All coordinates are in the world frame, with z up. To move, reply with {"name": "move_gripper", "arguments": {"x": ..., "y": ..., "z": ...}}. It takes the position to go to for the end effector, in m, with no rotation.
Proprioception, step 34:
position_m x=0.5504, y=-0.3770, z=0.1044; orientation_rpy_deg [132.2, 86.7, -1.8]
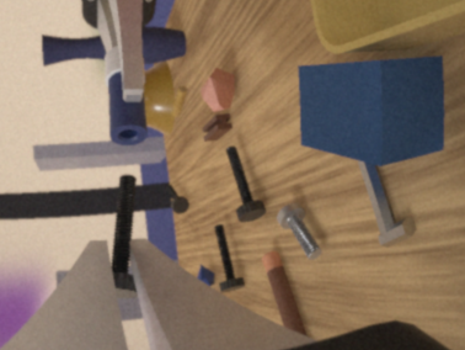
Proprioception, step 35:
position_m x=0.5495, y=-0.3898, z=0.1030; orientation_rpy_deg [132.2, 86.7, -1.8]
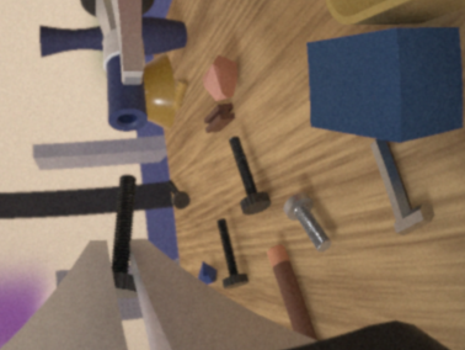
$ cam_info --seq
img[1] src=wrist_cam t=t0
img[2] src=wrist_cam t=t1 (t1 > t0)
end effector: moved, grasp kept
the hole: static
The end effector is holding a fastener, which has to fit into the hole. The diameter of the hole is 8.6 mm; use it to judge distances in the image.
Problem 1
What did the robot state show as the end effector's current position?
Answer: x=0.5495, y=-0.3898, z=0.1030
